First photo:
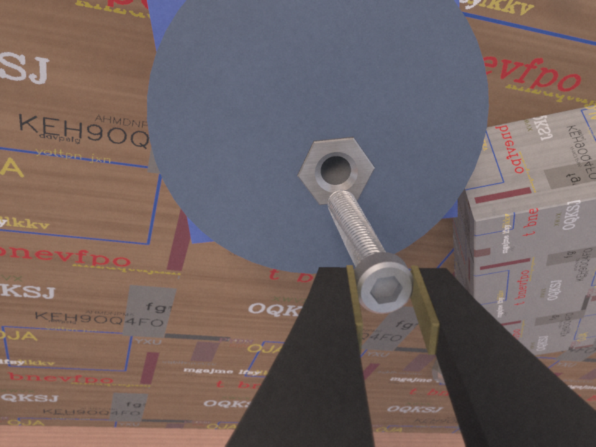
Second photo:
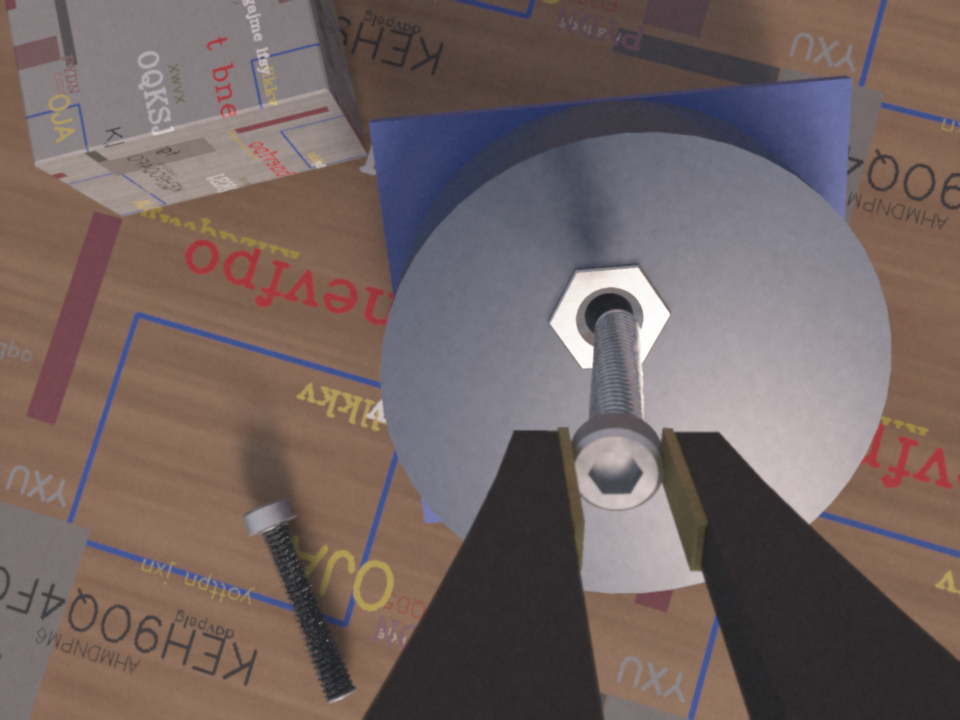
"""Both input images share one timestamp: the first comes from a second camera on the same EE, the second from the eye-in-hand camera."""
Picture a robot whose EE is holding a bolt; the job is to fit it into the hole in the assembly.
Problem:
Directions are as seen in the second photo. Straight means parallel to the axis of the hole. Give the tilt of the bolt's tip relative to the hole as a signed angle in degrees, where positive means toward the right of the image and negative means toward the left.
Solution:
+6°
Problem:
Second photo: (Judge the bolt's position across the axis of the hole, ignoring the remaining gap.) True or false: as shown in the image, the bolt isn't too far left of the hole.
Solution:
True
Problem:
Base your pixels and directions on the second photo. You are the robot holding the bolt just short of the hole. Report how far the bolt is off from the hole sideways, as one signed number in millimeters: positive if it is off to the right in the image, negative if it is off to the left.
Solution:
+0.9 mm
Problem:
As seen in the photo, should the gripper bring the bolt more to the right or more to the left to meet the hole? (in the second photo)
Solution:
It should bring it more to the left.
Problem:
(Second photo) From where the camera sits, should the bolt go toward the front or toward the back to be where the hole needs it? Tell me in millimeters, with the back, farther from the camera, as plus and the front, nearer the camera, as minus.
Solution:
+3.6 mm
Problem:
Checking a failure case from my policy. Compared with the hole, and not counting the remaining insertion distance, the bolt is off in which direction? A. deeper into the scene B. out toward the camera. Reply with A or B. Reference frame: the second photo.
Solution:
B
